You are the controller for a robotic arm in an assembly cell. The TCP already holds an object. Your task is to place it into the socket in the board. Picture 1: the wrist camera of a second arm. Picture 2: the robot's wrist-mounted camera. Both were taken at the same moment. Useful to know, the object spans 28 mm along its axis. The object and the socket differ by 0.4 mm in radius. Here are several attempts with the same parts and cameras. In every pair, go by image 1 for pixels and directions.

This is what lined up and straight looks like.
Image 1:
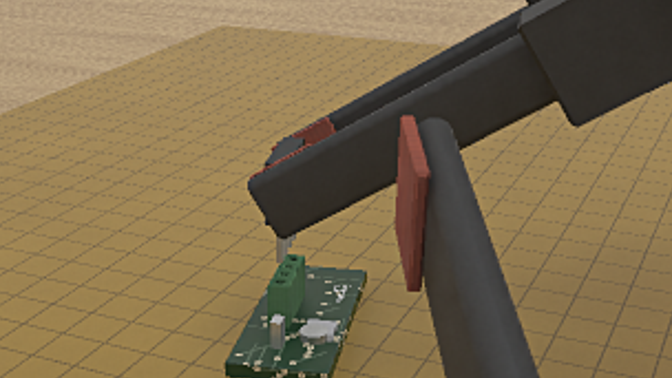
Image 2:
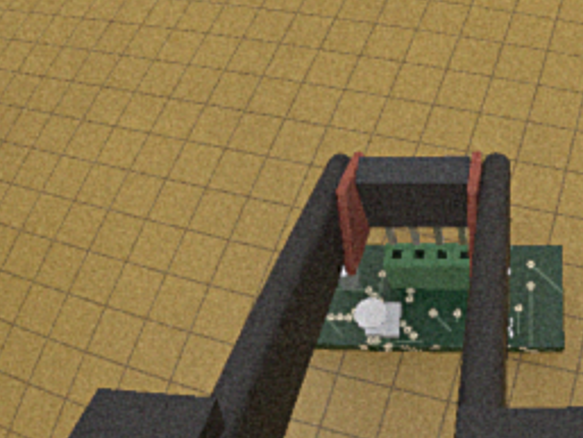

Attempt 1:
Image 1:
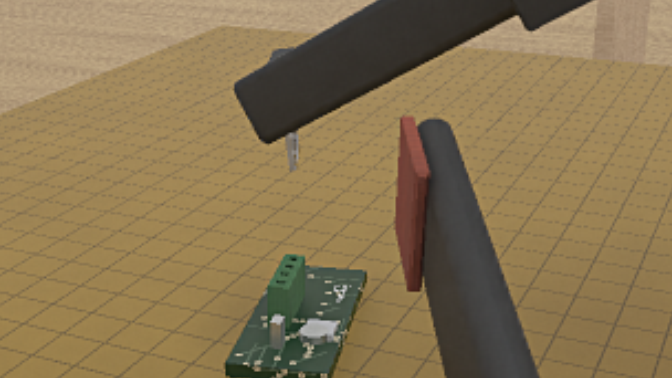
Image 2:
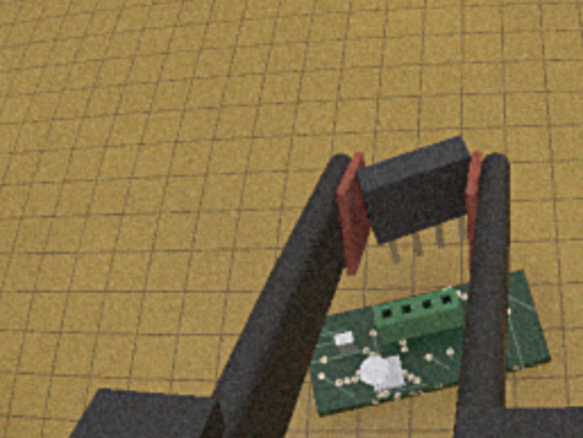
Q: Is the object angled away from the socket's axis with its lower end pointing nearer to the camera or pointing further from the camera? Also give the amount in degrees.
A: 2 deg nearer
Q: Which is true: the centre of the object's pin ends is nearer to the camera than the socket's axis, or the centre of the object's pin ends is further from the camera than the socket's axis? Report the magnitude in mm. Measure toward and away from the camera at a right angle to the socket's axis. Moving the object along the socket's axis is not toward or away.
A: 6 mm further
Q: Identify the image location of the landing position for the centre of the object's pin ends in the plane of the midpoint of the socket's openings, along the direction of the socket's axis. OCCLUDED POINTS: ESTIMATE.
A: [295, 260]

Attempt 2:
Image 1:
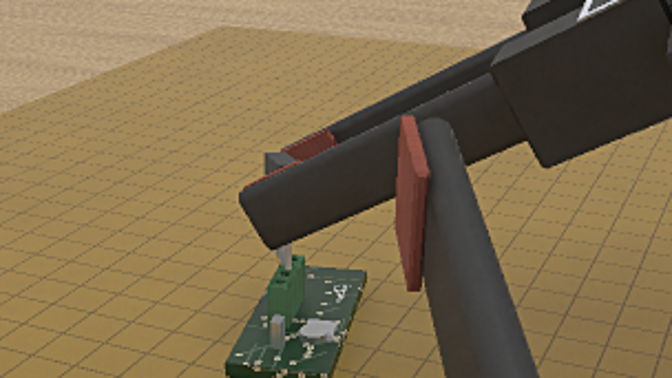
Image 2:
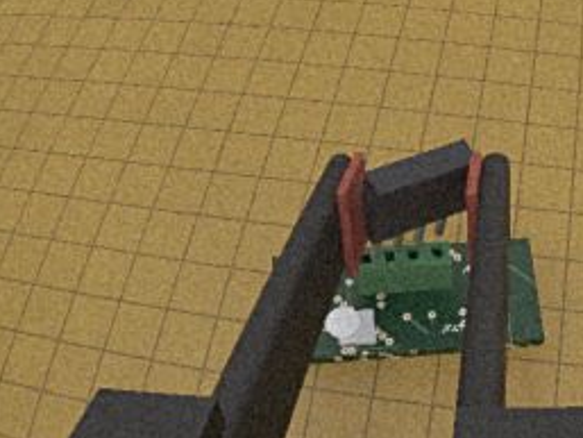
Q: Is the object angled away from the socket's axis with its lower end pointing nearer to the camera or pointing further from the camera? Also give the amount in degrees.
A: 10 deg nearer
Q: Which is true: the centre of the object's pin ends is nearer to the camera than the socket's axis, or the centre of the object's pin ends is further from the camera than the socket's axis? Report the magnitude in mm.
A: 2 mm further
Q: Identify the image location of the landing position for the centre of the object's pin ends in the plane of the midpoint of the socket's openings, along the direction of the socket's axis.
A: [282, 266]

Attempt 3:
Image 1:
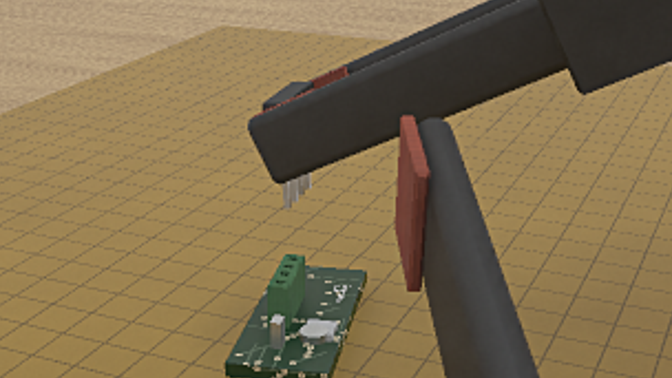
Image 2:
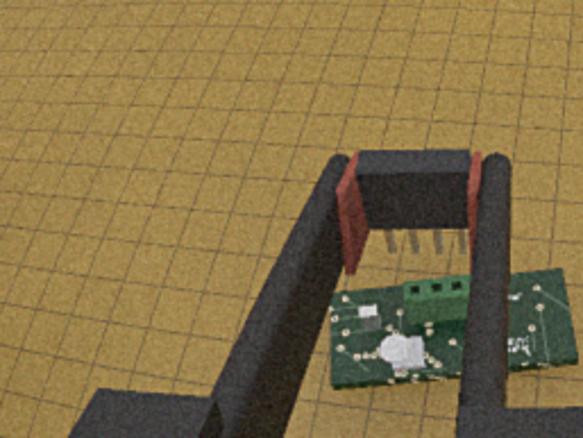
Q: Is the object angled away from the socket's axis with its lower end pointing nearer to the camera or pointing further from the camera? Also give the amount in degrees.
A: 1 deg nearer
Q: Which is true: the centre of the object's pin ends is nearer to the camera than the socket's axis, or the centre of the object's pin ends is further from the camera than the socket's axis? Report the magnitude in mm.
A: 3 mm nearer
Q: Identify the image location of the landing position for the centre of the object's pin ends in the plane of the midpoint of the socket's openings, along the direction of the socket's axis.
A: [298, 274]
